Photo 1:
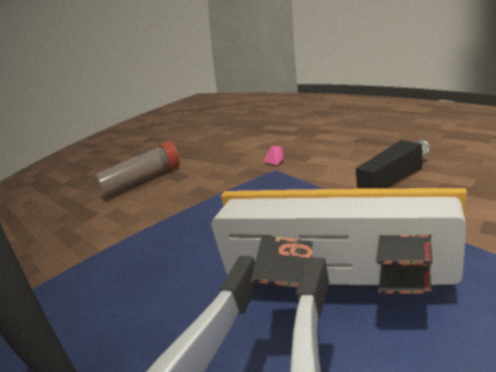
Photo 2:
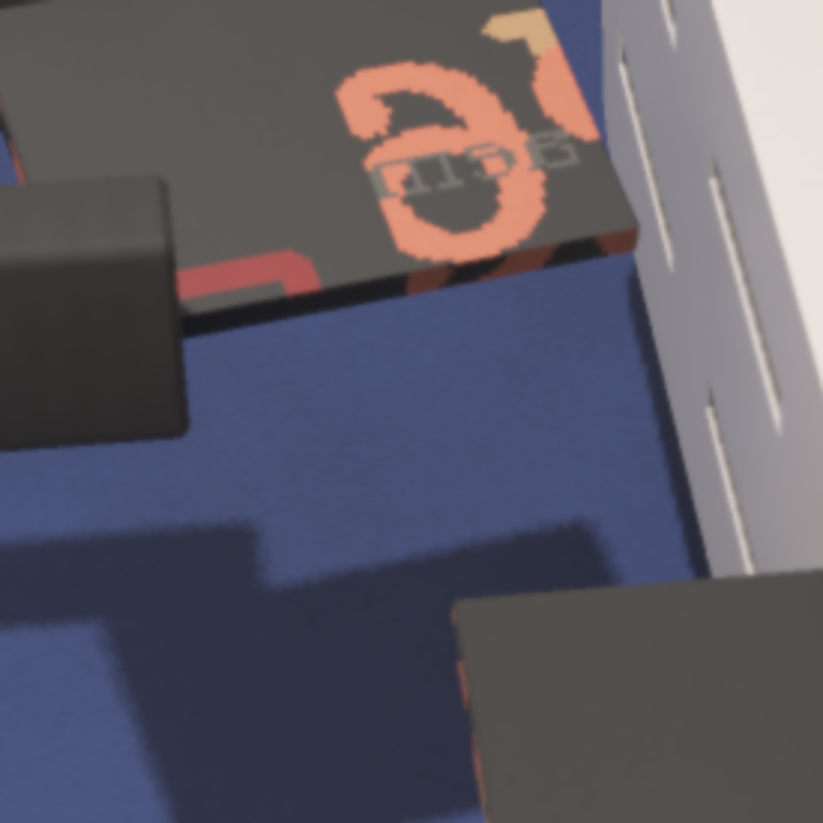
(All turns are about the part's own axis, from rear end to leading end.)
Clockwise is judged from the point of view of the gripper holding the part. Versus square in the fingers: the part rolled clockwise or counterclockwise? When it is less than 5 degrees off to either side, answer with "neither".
clockwise
